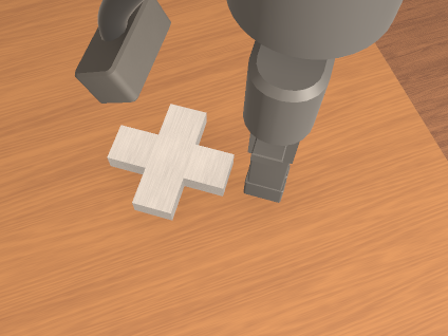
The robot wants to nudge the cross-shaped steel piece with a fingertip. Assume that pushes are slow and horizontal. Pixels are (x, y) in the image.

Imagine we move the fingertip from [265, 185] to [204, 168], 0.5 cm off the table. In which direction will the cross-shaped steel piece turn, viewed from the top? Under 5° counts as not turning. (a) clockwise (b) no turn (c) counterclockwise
b
